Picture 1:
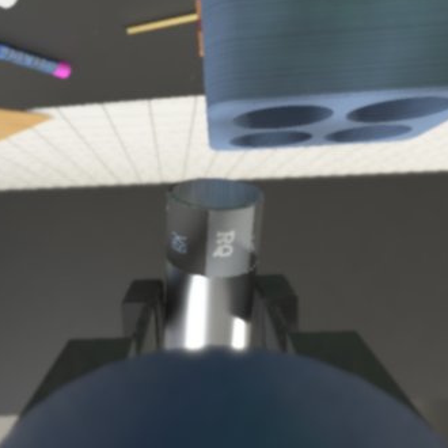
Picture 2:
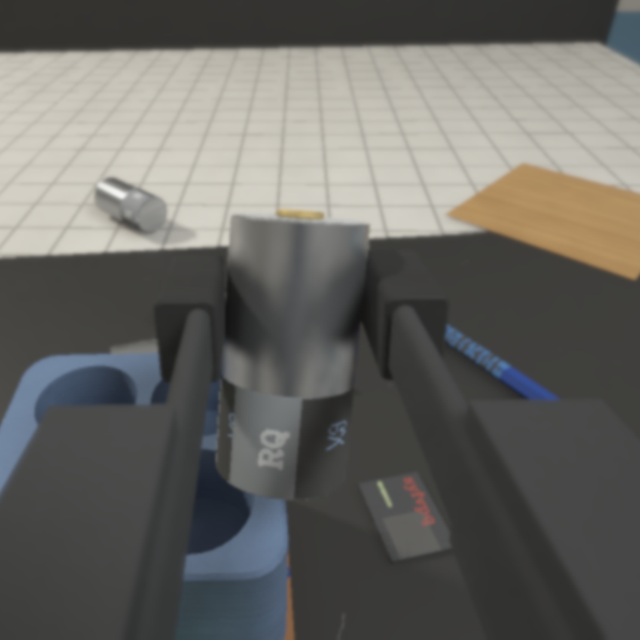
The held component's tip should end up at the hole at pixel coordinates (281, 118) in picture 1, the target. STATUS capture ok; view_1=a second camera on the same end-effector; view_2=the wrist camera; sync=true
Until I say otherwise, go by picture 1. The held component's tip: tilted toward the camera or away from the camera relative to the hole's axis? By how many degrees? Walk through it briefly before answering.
If it were straight, the held component would be seen about 85° from end-on
It's seen about 110° from end-on
Its tail end leans 110 - 85 = 25° away from the camera, so its tip points toward the camera
So: 25° toward
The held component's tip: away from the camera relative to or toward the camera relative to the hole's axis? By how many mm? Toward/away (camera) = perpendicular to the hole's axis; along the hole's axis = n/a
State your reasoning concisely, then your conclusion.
Picture 1: tip at (215, 191), hole at (281, 118)
Picture 2: tip at (280, 467), hole at (193, 497)
Let g be the gap along the axis, d the offset away from picture 1's camera, and s the offset to the right in picture 1
s ≈ -19.2 mm
In picture 1 it looks 17.9 mm out along the axis: 0.98 g + 0.22 d + 0.01 s = 17.9
In picture 2 it looks 2.6 mm out along the axis: 0.59 g + 0.8 d + 0.09 s = 2.6
Solving: g = 20.7 mm, d = -9.8 mm
So: 9.8 mm toward
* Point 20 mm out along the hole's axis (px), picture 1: (285, 188)
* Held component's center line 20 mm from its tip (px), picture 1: (211, 257)
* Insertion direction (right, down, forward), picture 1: [-0.04, -1.00, 0.03]
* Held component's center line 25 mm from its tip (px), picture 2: (289, 346)
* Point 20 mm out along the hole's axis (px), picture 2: (185, 439)
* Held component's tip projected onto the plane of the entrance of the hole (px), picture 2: (280, 528)
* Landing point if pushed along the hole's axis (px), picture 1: (211, 115)
